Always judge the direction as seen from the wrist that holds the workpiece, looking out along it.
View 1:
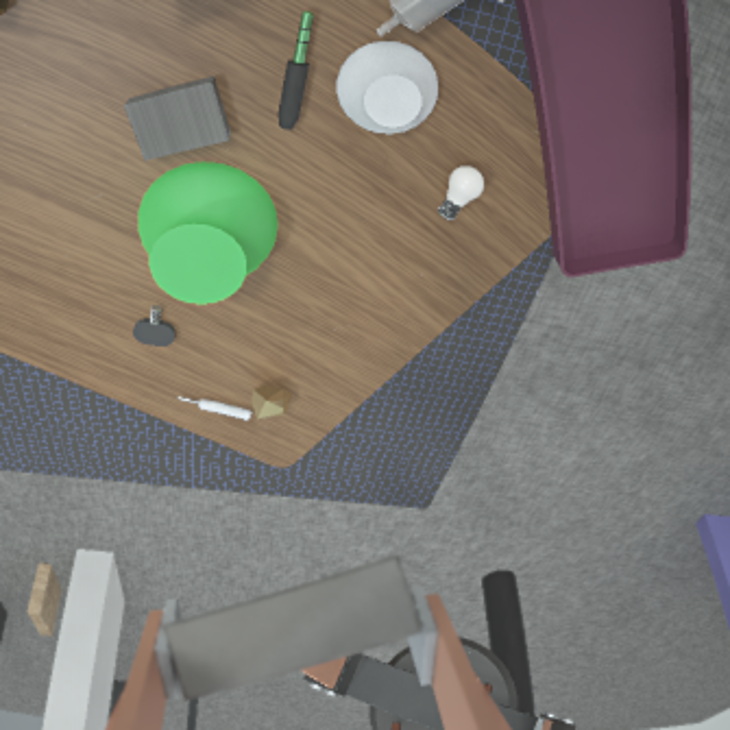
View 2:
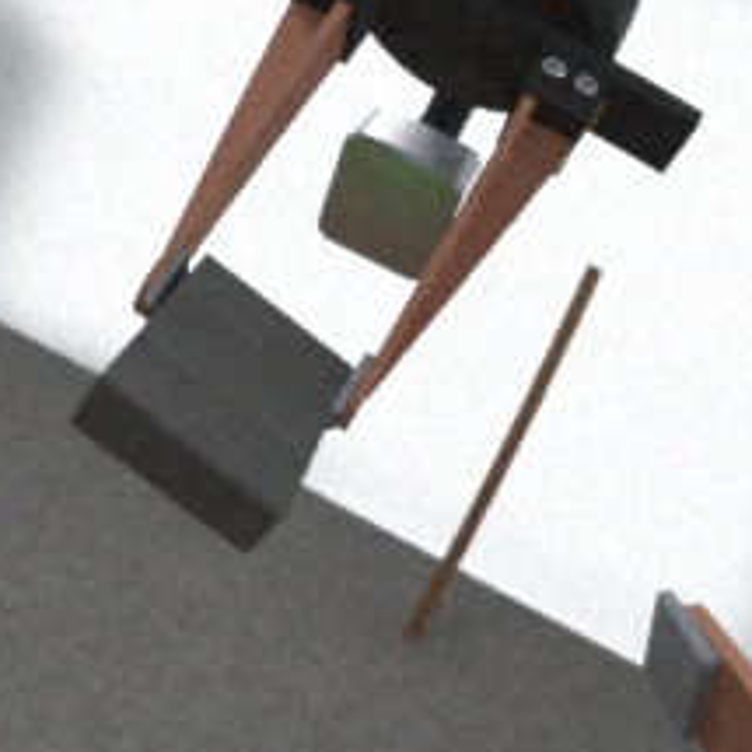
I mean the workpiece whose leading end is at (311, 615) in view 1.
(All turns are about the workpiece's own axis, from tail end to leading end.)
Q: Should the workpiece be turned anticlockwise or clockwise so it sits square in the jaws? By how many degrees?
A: 14 degrees clockwise
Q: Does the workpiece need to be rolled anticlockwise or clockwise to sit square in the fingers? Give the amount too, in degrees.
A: 14 degrees clockwise
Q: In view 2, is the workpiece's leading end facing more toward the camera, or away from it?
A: Toward
